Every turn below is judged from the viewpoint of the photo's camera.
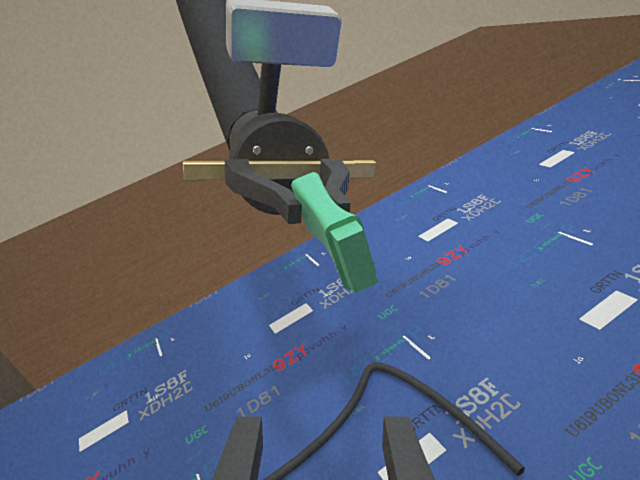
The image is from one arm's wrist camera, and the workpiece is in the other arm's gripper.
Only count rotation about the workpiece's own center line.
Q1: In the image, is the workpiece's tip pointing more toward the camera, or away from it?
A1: toward
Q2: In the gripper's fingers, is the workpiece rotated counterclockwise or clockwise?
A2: counterclockwise
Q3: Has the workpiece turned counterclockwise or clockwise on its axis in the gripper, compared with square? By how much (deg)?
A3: counterclockwise, 21.7°
